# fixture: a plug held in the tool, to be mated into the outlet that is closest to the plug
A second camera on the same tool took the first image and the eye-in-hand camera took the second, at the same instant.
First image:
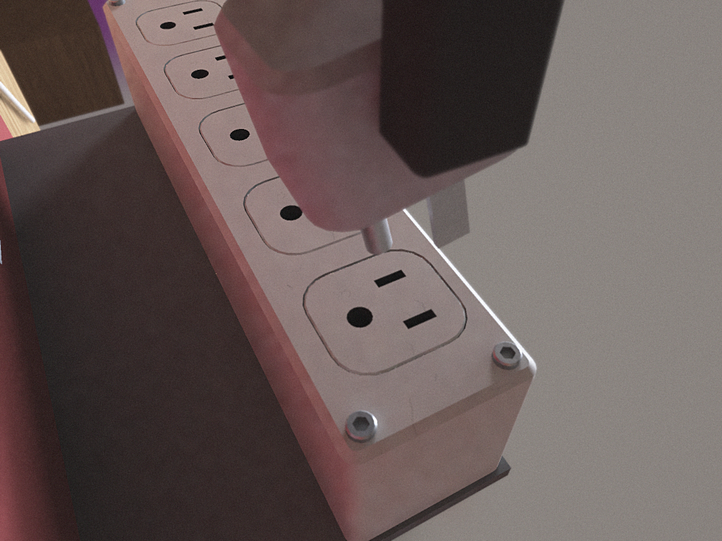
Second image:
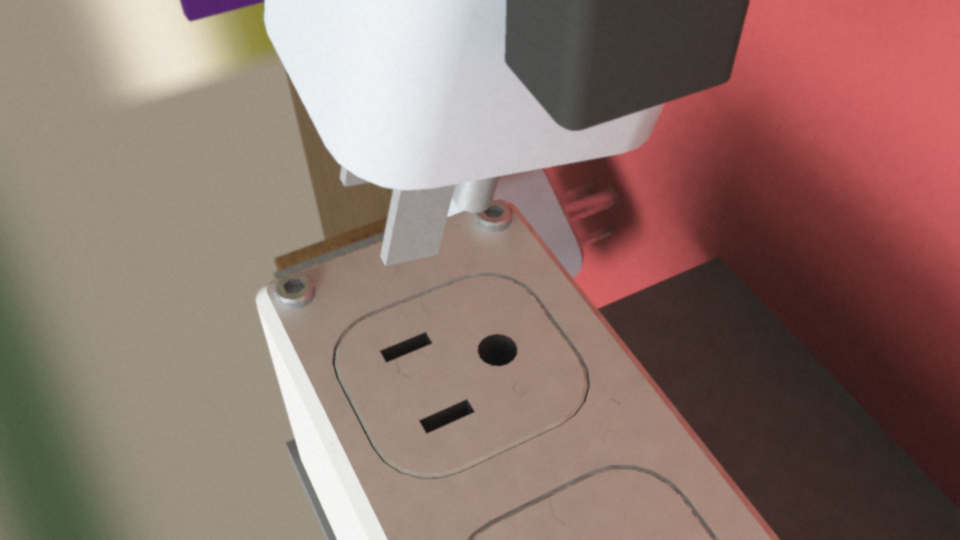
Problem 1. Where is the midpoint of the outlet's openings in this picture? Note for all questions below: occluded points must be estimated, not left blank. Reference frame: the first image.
[384, 306]
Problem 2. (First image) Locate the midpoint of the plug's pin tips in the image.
[408, 231]
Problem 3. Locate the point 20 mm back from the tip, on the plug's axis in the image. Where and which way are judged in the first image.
[389, 141]
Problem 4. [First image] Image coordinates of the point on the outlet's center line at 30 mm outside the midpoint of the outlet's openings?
[388, 202]
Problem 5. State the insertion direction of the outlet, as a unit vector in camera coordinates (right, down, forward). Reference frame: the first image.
[0.00, 0.66, 0.75]
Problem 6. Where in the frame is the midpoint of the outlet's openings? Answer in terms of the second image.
[459, 366]
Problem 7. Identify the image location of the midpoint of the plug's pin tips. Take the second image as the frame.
[427, 209]
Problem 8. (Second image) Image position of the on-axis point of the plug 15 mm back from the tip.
[450, 110]
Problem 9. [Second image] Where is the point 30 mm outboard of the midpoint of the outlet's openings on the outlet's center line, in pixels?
[455, 209]
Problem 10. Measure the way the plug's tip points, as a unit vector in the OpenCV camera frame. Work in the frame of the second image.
[-0.21, 0.65, 0.73]
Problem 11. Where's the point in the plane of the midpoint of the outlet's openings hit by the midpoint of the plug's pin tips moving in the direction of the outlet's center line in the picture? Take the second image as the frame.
[435, 344]
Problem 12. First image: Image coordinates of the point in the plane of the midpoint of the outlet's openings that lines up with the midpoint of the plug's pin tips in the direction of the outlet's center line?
[401, 320]
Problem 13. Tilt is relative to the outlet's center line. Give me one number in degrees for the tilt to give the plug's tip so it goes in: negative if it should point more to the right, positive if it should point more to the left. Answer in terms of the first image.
+12°
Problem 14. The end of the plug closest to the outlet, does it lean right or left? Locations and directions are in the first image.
It leans right.
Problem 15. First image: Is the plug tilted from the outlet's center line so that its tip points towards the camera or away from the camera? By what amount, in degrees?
1° away
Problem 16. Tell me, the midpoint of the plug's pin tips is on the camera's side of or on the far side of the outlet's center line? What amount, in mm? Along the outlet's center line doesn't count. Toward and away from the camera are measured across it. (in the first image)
3 mm to the camera's side
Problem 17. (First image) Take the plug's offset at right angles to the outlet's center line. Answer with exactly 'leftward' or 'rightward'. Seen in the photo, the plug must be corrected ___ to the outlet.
leftward
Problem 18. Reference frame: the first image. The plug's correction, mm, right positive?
-4 mm
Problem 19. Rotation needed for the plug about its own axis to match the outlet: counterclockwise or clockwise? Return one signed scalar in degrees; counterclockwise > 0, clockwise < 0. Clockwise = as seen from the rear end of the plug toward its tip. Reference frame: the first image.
2
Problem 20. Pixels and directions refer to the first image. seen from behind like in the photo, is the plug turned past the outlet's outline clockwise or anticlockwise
clockwise
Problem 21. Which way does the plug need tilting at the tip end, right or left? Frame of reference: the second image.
Right
